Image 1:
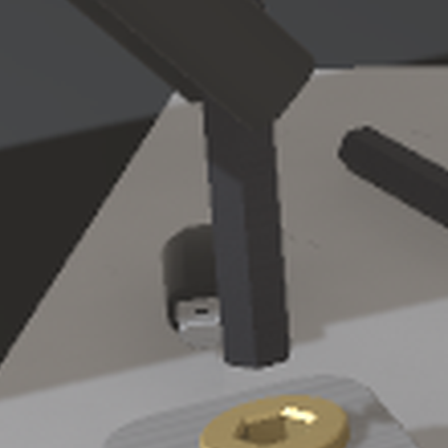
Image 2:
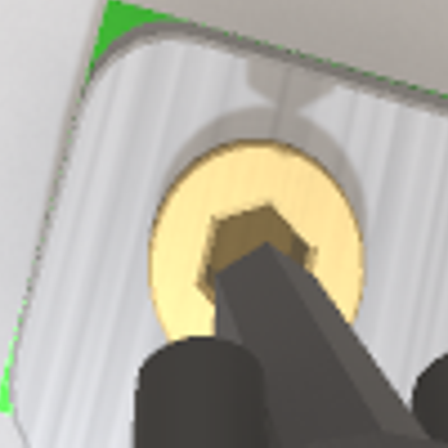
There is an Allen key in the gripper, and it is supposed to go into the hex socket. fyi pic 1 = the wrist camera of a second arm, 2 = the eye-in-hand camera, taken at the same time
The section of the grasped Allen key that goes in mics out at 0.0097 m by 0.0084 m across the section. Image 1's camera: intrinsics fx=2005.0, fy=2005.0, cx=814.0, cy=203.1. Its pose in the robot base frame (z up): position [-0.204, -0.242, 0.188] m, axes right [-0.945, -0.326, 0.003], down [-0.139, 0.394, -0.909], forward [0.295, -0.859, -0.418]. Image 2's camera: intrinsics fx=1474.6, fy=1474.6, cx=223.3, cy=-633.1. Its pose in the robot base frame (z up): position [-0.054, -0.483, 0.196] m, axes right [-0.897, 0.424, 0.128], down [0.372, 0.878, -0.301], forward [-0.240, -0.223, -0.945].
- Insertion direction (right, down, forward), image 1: [0.03, 0.93, 0.36]
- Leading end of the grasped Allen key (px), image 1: (258, 357)
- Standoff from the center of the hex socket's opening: 11 mm
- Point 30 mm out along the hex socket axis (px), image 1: (244, 221)
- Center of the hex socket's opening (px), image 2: (257, 265)

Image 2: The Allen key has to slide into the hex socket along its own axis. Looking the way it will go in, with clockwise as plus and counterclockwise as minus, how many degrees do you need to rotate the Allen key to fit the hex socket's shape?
+13°

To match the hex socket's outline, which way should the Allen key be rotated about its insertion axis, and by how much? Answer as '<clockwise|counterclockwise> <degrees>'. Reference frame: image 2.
clockwise 13
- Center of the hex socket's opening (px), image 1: (274, 426)
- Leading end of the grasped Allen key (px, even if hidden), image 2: (264, 307)

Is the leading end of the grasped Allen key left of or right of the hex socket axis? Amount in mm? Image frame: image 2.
0 mm

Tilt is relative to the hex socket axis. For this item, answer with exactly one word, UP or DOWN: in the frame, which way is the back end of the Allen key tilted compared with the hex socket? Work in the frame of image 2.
UP

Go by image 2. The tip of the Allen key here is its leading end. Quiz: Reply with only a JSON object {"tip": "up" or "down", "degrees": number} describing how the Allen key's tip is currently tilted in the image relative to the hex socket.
{"tip": "down", "degrees": 3}
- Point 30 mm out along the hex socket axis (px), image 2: (291, 372)
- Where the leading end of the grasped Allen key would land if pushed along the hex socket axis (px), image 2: (254, 274)
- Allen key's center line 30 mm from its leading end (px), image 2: (313, 408)
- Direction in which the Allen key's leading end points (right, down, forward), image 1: [-0.02, 0.94, 0.34]

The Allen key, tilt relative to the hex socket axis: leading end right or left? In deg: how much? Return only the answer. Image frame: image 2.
Left, 1°

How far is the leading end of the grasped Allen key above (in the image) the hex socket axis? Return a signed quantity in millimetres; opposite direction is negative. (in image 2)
-1

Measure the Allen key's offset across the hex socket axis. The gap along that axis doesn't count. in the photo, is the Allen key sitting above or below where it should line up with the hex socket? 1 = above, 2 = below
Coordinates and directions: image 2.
2
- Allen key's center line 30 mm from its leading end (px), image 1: (240, 143)
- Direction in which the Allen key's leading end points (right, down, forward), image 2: [-0.08, 0.37, 0.92]
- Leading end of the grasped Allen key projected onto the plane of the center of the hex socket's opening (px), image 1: (268, 427)

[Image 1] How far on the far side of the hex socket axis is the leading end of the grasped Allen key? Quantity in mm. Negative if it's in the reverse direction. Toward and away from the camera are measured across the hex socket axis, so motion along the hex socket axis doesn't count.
0
